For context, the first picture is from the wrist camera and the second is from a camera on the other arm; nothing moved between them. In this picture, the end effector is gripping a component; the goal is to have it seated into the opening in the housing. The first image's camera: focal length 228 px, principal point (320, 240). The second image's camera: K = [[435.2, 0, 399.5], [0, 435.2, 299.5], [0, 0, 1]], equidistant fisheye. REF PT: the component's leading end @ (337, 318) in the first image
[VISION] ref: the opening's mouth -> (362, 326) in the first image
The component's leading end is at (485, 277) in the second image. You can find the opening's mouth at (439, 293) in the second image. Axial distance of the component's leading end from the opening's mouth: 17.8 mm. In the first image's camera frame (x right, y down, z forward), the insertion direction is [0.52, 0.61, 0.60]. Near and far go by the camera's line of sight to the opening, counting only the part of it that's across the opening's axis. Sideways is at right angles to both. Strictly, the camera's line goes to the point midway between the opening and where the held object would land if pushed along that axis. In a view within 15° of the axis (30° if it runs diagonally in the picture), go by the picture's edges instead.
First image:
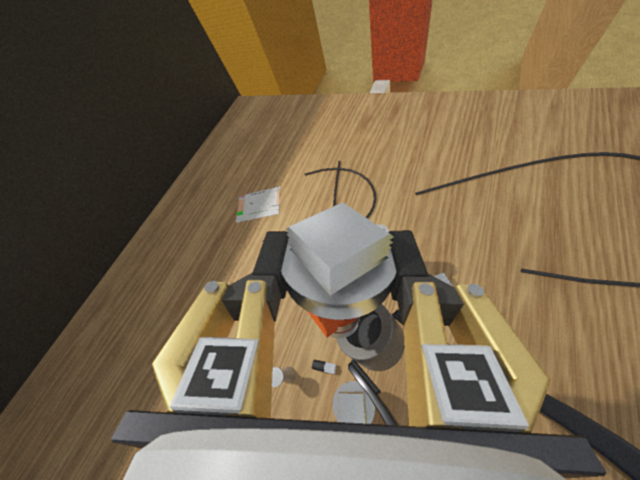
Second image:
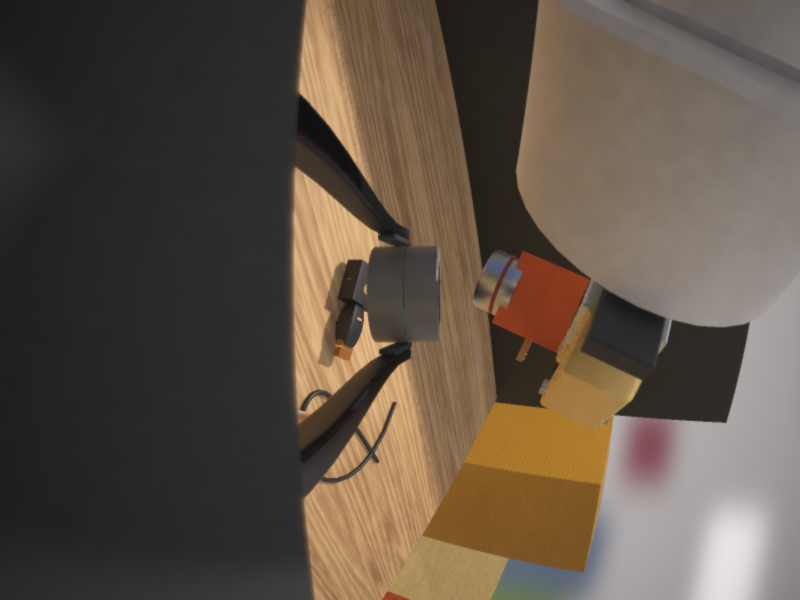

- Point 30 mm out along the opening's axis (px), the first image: (338, 304)
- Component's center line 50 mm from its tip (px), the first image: (337, 257)
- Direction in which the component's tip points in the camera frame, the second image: [-0.85, -0.40, 0.35]
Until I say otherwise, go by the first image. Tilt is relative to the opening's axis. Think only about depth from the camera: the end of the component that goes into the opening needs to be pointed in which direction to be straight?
Toward the camera
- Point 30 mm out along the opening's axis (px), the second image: (518, 293)
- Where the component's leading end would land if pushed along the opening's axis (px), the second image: (439, 278)
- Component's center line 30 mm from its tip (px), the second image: (557, 309)
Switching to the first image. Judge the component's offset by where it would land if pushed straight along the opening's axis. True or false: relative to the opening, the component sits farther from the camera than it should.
True
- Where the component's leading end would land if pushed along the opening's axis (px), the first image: (351, 330)
